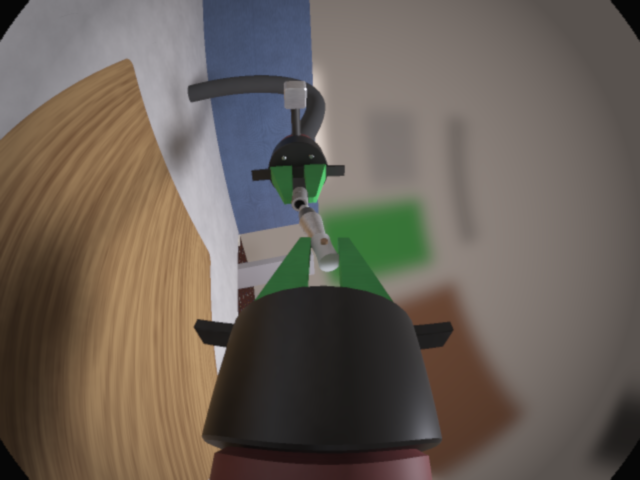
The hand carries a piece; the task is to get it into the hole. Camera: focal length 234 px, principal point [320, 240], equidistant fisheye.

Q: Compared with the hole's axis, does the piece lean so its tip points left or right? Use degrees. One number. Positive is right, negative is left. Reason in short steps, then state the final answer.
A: Tip at [304, 209]
50 mm back along its center line: [319, 240]
If it were straight, that would be at [304, 242]
The difference has a component of 14.8 px right
At about 1.4 px/mm, that's 14.8 / 1.4 = 10.6 mm
Its back end leans asin(10.6 / 50) = 12° that way, so its tip points left
Answer: -12
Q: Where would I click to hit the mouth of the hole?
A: [299, 204]
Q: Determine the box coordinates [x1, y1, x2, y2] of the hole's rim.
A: [294, 199, 305, 209]
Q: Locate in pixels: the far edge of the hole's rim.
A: [299, 209]
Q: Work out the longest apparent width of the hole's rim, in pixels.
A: 11 px
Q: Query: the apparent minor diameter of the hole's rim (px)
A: 10 px
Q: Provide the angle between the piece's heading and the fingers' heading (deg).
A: 17 degrees
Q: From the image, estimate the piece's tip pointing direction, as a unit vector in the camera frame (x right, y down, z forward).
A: [-0.27, -0.56, 0.79]
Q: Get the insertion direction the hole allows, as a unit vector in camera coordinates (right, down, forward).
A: [-0.06, -0.59, 0.81]
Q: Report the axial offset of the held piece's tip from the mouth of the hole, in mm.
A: 8.8 mm
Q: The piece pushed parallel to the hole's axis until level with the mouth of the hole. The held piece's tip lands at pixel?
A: [304, 204]
